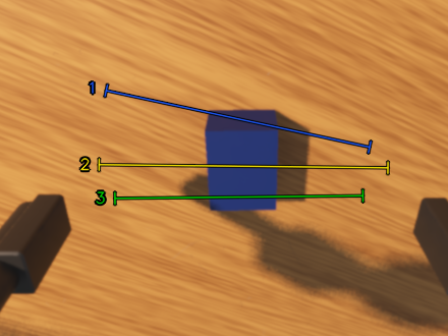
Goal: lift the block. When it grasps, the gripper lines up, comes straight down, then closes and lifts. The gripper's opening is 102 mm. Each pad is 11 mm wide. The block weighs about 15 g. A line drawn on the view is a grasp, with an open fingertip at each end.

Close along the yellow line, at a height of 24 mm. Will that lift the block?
No
